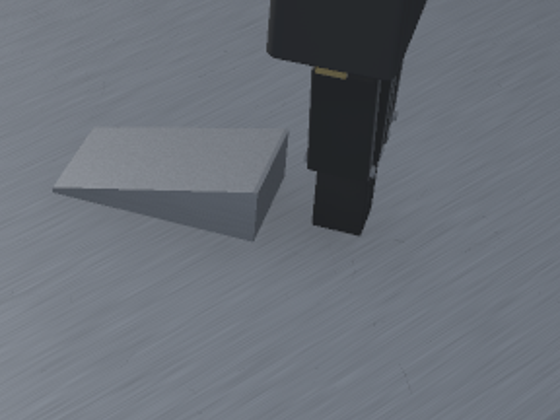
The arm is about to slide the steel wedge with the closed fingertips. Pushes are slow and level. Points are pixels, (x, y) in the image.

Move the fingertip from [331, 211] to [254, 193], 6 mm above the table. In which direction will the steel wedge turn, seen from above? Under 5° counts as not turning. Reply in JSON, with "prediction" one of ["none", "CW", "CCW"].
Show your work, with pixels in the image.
In the image, it goes mostly left.
The center of mass is at [196, 174]. Projected to the push's height, it's at [196, 179].
The push's line passes through the center of mass.
Pushing left, through the center of mass, slides it with almost no turn.
Answer: {"prediction": "none"}
